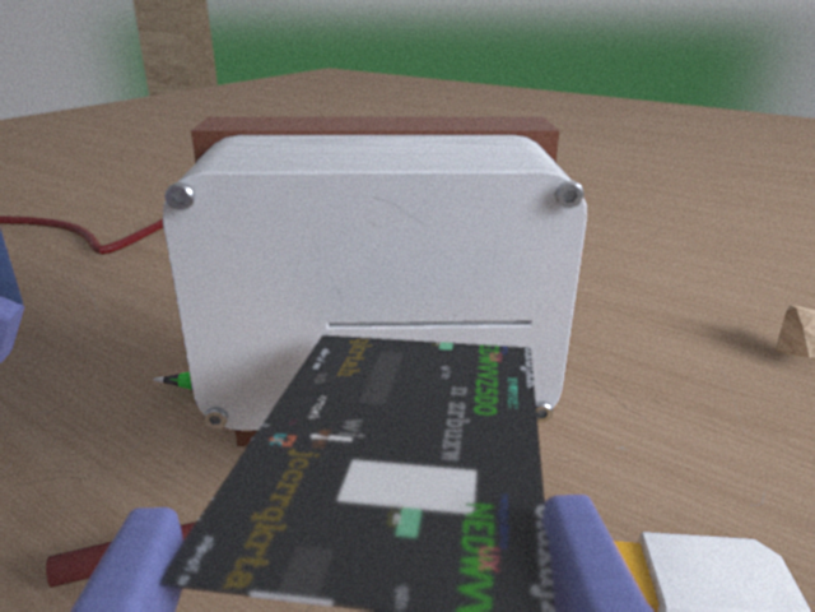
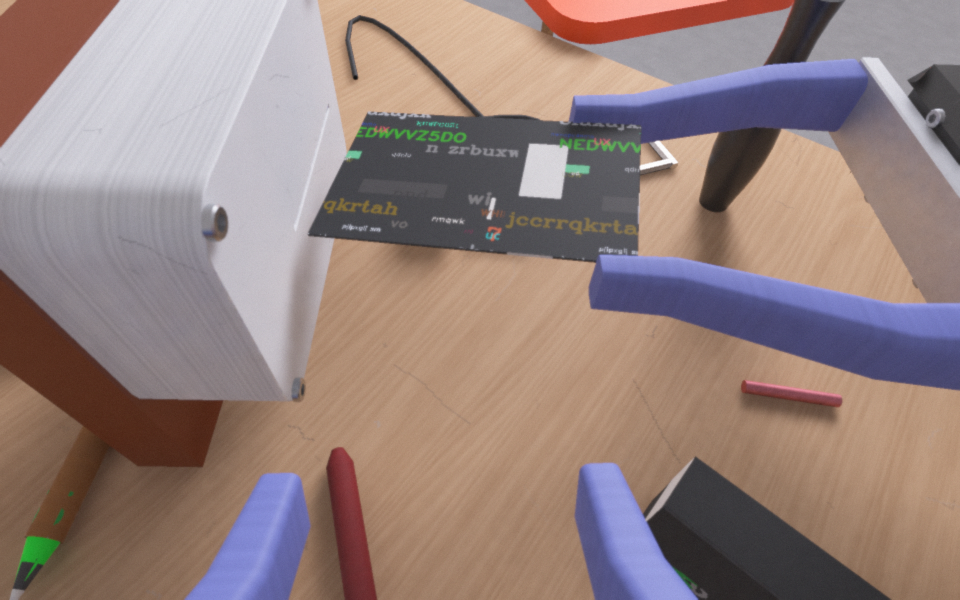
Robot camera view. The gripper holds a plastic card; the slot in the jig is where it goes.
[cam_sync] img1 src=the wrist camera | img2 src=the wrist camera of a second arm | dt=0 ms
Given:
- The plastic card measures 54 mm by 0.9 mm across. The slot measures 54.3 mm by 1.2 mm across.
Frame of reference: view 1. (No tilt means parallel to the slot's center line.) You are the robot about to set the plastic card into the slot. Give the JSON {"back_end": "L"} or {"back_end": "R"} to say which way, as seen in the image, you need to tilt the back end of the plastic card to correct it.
{"back_end": "R"}

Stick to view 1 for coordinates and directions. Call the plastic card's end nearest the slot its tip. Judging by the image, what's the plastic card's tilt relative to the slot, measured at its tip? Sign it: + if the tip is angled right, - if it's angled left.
9°

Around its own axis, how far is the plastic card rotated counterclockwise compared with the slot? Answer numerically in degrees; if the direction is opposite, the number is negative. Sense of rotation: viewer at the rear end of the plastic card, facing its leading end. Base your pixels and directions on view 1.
1

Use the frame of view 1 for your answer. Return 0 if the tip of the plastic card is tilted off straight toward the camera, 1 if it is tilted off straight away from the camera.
1

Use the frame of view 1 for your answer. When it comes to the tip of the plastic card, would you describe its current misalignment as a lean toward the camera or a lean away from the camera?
Away

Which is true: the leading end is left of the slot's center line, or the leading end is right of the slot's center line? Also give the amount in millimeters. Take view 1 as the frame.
2 mm left

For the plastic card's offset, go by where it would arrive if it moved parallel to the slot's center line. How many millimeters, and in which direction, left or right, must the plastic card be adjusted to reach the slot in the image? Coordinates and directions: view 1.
2 mm, right

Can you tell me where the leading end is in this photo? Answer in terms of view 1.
[424, 342]

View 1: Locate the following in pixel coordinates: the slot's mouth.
[429, 324]

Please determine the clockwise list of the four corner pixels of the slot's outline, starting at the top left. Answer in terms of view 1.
[332, 323], [526, 321], [526, 325], [332, 327]

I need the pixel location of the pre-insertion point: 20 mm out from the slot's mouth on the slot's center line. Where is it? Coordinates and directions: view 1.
[435, 365]

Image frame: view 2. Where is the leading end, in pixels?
[340, 167]

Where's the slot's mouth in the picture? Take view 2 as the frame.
[313, 161]

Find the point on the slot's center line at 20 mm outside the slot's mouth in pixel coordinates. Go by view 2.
[381, 163]

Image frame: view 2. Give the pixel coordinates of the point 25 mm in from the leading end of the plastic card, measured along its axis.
[421, 173]

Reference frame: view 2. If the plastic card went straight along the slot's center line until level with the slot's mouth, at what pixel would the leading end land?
[312, 167]

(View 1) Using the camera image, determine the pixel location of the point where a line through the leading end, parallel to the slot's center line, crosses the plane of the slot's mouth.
[422, 326]

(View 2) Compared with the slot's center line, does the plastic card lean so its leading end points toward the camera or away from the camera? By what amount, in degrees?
12° away

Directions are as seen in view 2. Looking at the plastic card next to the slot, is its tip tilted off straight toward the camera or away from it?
Its tip is tilted off away from the camera.
